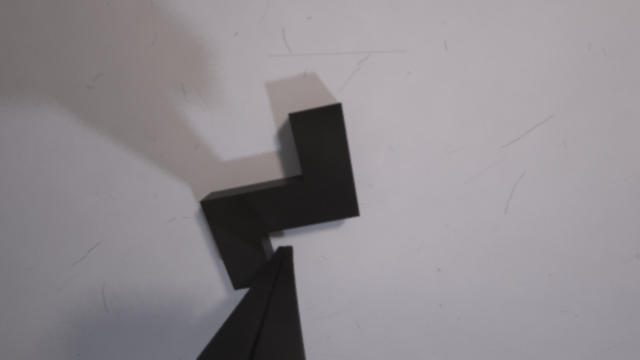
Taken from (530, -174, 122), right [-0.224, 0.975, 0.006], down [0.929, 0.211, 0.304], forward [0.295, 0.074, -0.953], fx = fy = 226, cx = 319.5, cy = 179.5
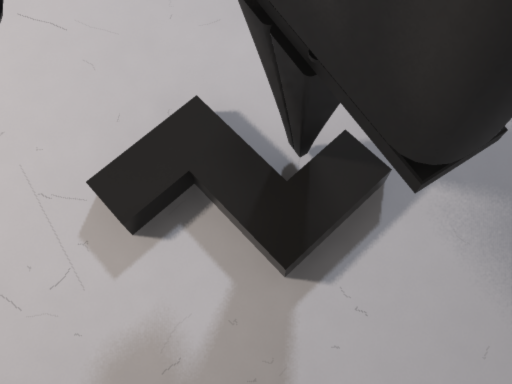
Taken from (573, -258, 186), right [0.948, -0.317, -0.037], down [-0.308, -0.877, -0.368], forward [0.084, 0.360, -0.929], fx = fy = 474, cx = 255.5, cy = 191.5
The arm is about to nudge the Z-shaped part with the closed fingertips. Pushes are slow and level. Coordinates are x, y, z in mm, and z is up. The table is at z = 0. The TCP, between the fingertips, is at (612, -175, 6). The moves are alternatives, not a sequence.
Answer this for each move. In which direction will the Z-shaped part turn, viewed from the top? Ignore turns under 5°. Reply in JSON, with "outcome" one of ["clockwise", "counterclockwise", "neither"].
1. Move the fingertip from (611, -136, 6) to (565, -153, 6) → {"outcome": "counterclockwise"}
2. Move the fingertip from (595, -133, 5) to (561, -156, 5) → {"outcome": "counterclockwise"}
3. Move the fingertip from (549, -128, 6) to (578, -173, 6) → {"outcome": "neither"}
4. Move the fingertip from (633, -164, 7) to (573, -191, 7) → {"outcome": "clockwise"}
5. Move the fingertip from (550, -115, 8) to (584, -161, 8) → {"outcome": "clockwise"}
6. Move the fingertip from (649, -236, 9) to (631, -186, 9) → {"outcome": "counterclockwise"}
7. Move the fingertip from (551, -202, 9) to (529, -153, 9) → {"outcome": "clockwise"}
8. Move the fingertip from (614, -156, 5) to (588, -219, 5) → {"outcome": "clockwise"}
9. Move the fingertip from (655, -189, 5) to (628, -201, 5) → {"outcome": "clockwise"}
